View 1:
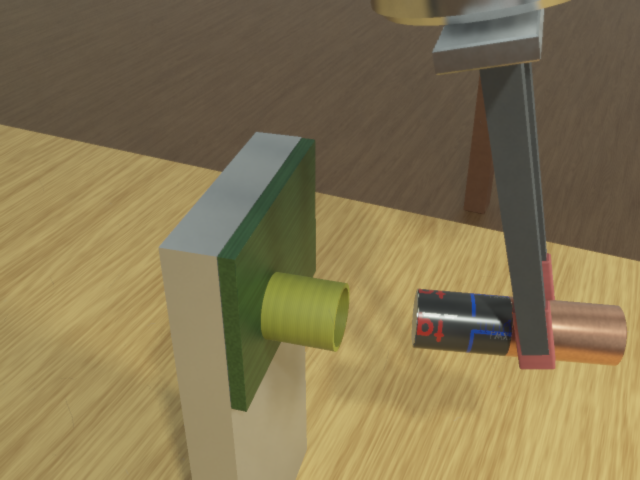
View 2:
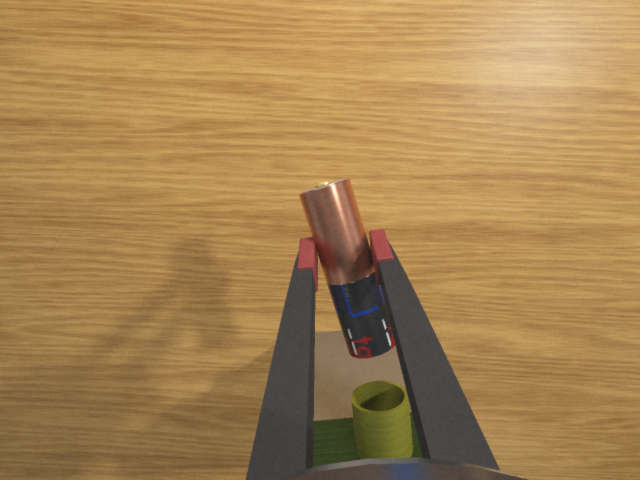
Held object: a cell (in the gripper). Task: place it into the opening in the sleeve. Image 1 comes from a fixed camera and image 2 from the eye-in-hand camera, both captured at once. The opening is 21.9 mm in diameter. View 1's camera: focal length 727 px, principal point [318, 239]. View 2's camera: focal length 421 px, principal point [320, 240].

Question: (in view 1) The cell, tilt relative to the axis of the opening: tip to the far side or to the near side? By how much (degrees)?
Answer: 10° to the near side
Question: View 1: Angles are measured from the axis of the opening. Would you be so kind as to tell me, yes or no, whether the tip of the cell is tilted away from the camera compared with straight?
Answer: No
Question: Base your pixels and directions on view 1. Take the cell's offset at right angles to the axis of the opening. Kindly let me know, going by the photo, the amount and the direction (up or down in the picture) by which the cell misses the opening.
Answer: Up, 4.1 mm
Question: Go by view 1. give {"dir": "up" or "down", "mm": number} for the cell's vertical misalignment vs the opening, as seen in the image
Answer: {"dir": "up", "mm": 4.1}
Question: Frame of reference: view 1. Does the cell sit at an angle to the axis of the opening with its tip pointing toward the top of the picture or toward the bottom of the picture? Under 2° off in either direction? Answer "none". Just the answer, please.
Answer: Down
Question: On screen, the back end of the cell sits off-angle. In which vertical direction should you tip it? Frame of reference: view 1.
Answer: Down
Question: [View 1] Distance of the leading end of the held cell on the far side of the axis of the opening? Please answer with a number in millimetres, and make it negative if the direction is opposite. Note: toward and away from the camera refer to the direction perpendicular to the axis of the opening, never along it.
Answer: -2.4
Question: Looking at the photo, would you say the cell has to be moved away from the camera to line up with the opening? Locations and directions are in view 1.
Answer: Yes
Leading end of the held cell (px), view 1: [414, 318]
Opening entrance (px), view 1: [341, 317]
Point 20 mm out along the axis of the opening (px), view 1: [395, 326]
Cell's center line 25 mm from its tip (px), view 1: [485, 324]
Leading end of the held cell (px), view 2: [373, 346]
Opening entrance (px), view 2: [379, 396]
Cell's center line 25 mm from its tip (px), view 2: [356, 291]
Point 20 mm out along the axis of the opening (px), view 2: [375, 354]
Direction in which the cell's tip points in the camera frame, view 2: [0.30, 0.94, 0.15]
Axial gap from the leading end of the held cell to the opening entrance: 26.3 mm
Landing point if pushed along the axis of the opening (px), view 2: [378, 402]
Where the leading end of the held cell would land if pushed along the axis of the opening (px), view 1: [342, 305]
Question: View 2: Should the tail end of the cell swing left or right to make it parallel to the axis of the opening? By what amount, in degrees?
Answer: 11° right
